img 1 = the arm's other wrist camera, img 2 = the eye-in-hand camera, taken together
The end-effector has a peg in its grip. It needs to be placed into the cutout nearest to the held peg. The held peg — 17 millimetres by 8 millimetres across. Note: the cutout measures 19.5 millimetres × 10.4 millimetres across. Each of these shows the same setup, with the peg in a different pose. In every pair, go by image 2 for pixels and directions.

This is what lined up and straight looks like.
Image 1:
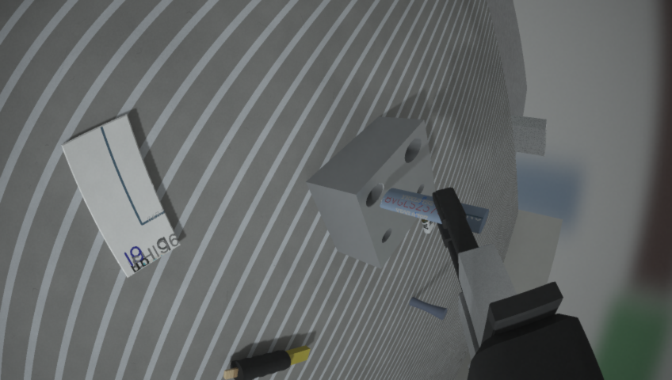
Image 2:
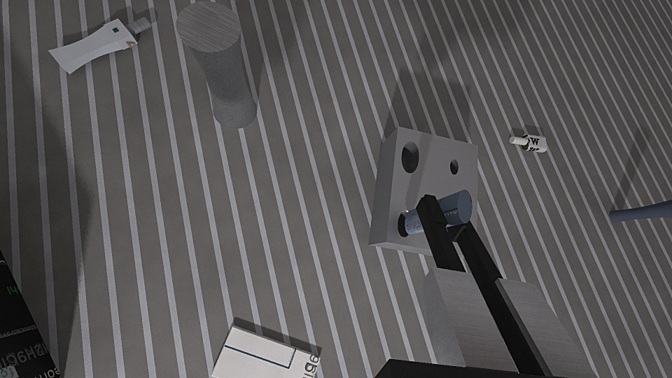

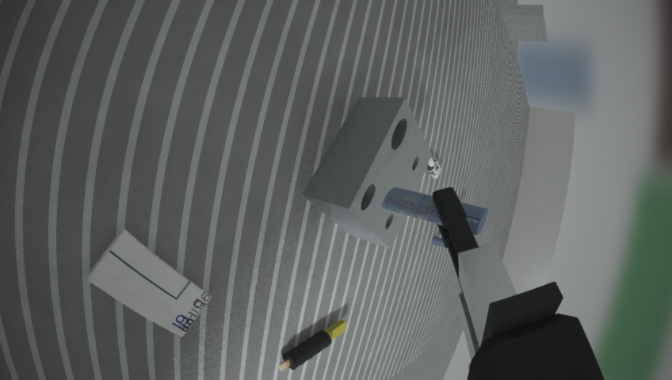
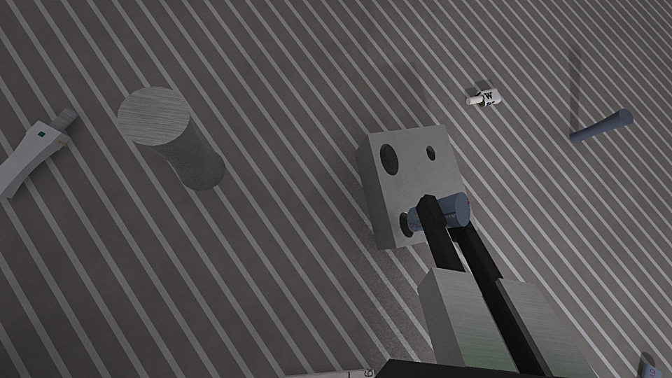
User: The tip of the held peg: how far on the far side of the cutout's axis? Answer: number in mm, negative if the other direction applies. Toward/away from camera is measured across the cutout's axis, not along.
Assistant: -2.4

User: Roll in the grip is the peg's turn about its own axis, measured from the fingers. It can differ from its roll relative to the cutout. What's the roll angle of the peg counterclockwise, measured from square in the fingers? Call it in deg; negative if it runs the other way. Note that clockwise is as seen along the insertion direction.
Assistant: 7

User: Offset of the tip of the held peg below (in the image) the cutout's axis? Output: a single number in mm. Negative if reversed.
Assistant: -2.2

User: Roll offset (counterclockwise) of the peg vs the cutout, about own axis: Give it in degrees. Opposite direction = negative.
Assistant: -14

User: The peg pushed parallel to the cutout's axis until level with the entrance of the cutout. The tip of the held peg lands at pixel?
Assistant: (403, 222)

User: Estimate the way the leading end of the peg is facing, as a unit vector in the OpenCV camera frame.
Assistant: [-0.13, 0.19, 0.97]

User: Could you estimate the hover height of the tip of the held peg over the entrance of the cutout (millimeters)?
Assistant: 16.3

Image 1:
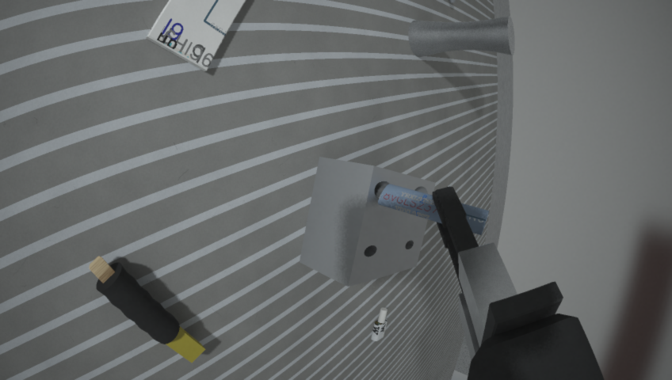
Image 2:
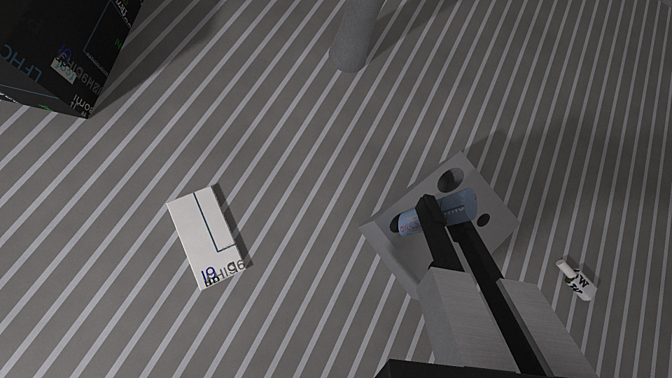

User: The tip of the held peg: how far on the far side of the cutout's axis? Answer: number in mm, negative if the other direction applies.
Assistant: 0.3

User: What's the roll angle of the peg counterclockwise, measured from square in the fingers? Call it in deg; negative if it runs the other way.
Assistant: 0

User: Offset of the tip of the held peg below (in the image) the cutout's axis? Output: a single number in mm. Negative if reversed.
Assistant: 2.0

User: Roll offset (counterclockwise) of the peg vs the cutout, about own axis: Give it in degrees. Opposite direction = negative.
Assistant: 43

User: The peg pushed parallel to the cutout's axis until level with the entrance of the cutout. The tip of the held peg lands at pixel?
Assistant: (402, 224)

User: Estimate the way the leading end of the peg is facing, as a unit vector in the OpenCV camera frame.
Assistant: [-0.33, 0.29, 0.90]

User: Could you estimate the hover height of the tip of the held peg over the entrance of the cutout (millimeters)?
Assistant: 1.4
